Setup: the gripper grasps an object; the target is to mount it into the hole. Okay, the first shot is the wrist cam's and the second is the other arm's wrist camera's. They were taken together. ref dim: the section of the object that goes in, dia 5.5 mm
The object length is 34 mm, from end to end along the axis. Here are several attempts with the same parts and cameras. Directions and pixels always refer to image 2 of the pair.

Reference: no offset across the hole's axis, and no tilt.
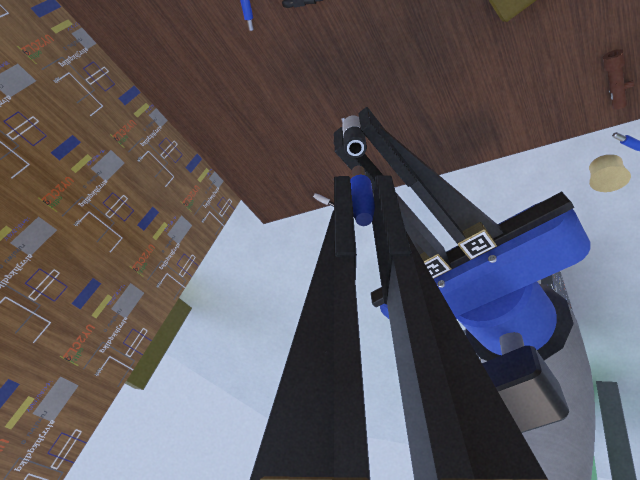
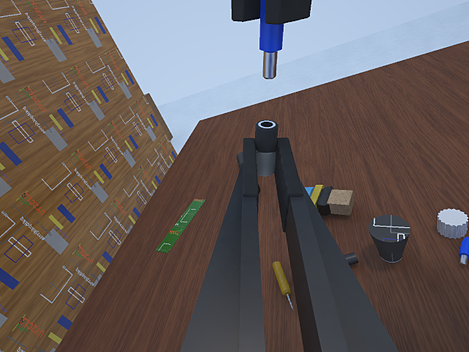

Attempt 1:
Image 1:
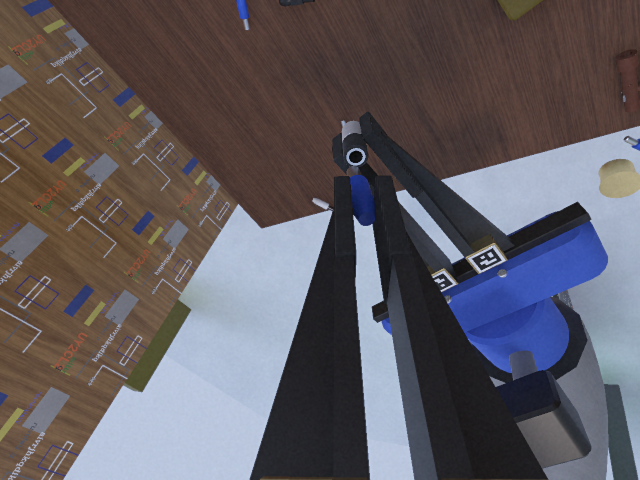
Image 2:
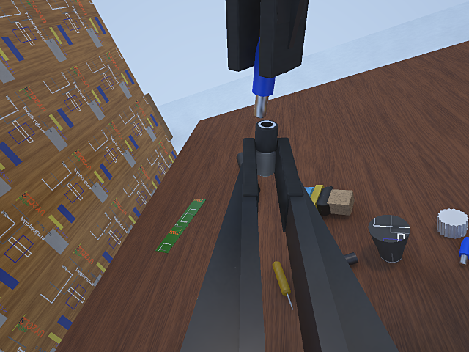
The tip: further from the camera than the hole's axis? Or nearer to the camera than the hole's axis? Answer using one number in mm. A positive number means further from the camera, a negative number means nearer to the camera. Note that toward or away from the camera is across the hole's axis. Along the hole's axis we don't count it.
-2.3

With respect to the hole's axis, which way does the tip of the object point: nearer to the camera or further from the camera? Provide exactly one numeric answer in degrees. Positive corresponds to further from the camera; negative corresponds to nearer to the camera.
3

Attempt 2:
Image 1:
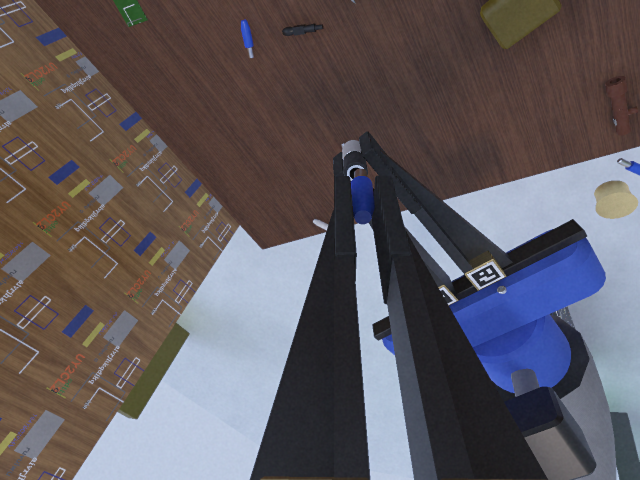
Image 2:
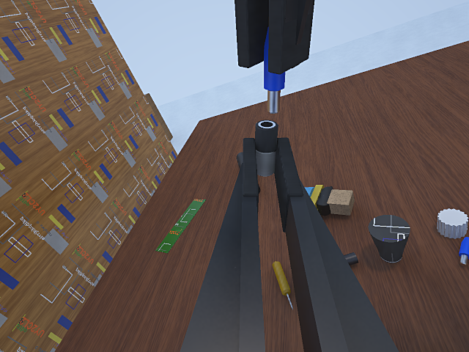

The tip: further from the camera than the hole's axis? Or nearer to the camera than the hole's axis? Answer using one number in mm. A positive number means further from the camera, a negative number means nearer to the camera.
1.4

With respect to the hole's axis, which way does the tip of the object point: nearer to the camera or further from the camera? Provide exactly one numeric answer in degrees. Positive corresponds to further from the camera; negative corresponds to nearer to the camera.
-1

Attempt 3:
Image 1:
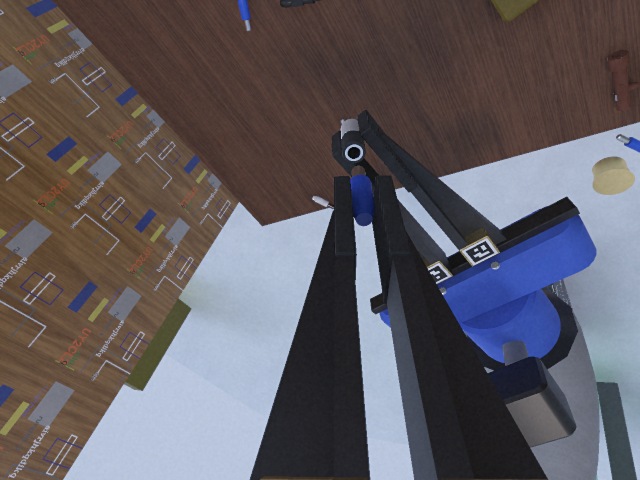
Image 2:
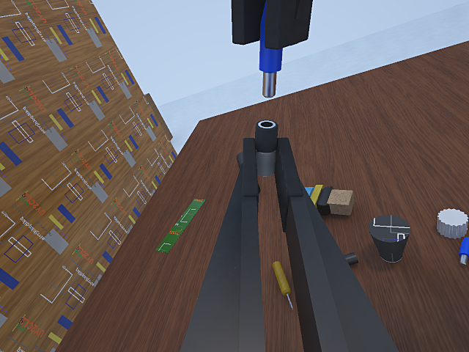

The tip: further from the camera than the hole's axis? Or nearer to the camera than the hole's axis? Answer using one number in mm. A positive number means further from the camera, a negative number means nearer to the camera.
-1.5

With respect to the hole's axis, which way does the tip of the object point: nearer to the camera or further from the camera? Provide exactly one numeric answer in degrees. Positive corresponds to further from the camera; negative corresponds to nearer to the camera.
0
